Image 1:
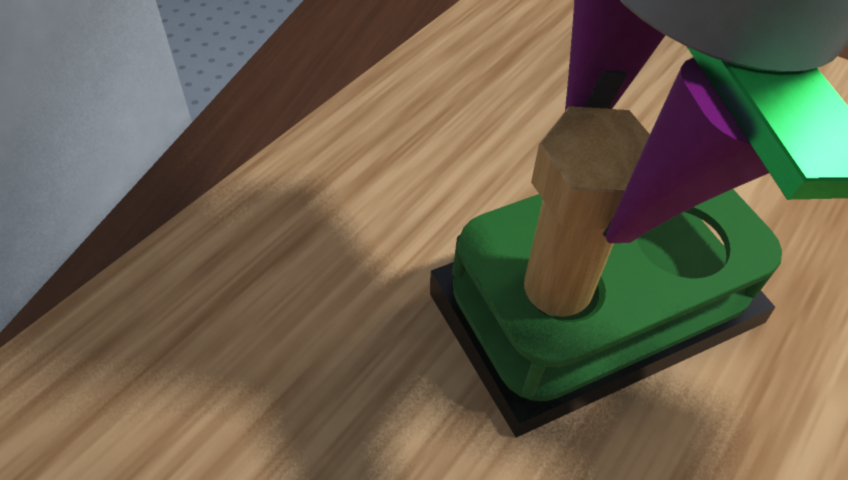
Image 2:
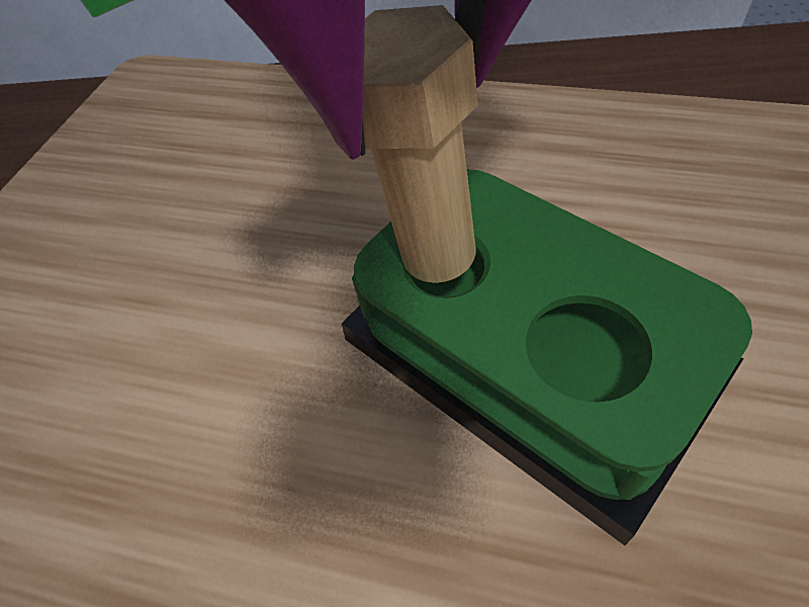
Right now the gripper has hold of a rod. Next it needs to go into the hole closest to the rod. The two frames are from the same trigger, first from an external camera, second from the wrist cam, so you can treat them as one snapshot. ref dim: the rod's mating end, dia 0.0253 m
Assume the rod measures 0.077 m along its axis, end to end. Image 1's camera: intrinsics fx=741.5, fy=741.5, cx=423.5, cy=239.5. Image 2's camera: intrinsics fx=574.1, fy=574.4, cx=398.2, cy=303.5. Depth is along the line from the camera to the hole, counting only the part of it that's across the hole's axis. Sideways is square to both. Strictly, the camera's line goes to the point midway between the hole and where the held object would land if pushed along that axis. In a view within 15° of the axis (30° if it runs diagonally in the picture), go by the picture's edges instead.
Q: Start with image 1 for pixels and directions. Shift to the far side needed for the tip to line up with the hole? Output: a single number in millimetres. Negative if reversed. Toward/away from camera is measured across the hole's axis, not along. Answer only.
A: +2.3

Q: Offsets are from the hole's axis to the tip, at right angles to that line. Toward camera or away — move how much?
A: 2.3 mm away from the camera.

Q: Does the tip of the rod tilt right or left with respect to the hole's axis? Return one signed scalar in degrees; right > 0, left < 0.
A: +1

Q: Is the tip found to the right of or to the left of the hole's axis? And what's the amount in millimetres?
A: Left, 2.3 mm

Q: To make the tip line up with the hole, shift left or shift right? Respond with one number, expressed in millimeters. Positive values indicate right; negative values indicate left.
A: +2.3

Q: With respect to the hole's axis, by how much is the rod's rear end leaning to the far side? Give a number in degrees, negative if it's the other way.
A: -4

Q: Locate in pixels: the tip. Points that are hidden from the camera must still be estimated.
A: (558, 285)

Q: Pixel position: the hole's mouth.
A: (565, 286)

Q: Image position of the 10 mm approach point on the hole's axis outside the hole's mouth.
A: (570, 271)

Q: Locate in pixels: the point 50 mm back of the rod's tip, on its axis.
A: (584, 205)

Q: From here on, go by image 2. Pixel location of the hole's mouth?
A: (446, 261)

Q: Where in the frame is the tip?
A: (438, 252)

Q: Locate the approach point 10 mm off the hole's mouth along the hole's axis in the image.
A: (444, 243)

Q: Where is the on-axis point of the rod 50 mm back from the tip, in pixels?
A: (415, 136)

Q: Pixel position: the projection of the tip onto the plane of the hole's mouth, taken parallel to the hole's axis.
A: (439, 257)

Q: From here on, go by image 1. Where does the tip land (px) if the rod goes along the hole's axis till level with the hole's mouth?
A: (557, 289)

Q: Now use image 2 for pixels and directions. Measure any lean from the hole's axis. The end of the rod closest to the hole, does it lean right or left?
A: It leans right.
